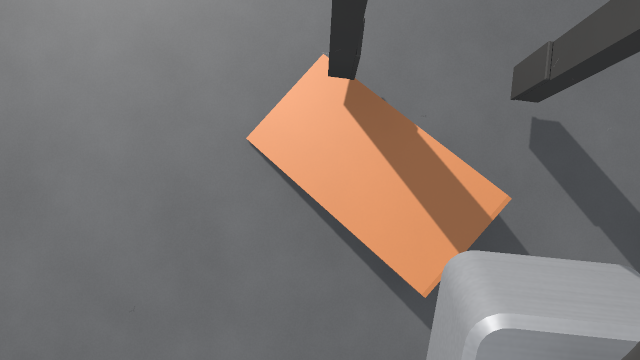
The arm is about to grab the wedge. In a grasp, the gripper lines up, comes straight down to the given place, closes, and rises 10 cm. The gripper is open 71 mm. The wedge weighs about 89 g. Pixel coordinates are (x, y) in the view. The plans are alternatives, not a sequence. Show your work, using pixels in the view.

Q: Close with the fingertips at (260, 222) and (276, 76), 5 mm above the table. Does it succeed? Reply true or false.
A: Way in: clear.
The fingers overlap it by 4 mm from their tips.
They meet a corner or a slope.
That's too steep for friction to hold.
Answer: false

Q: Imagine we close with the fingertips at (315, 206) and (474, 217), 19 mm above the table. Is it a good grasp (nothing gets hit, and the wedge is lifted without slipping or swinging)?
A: Way in: a finger hits the wedge at (482, 224).
Answer: No
